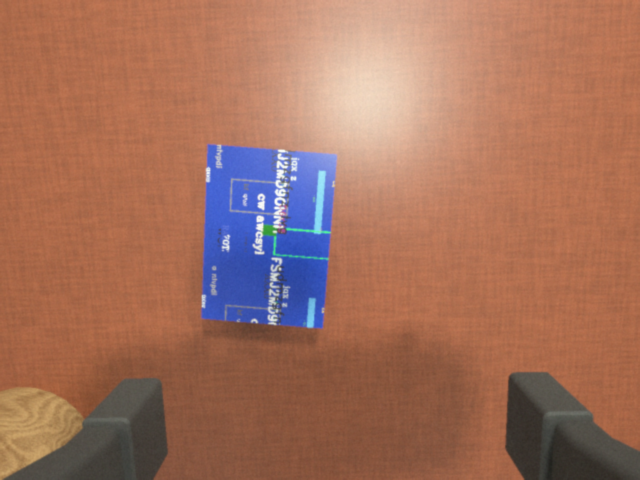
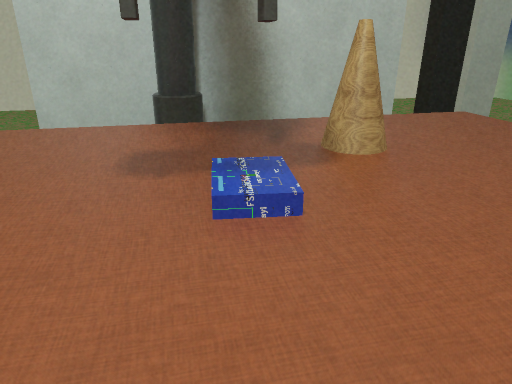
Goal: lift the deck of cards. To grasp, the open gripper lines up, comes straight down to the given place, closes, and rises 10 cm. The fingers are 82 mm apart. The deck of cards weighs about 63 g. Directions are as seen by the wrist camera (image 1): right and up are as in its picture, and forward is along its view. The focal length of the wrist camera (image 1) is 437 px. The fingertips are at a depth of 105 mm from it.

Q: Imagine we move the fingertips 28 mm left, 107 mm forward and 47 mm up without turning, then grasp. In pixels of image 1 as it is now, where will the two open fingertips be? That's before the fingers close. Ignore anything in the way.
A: (186, 232) and (354, 228)

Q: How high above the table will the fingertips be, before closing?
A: 6 mm

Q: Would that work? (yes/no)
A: yes

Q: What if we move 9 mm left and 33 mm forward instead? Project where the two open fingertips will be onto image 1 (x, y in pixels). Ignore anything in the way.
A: (173, 374) and (432, 370)

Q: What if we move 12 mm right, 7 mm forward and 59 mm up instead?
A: (221, 180) and (540, 171)

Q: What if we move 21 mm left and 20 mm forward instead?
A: (117, 388) and (401, 384)

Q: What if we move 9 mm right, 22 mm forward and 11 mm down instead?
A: (223, 424) and (504, 420)
